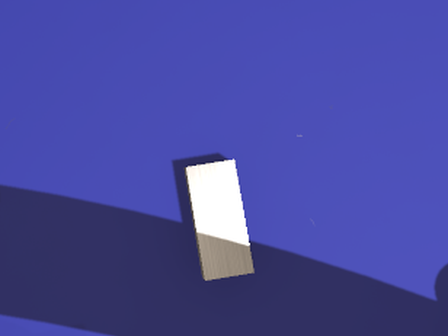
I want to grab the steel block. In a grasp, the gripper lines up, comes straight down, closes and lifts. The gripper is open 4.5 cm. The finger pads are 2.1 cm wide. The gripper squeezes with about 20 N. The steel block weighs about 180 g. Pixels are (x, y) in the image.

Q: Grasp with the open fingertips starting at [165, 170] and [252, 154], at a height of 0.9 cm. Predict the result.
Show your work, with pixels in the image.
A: Way in: clear.
The fingers overlap it by 0.8 cm from their tips.
Width at the pads: 2.4 cm
Once gripped, the pads press on it head-on.
Weight: about 180 g
Center of mass: [218, 218], 2.5 cm horizontally from the middle of where it's gripped
The pads can hold that.
Answer: It's held firmly, and lifts cleanly.
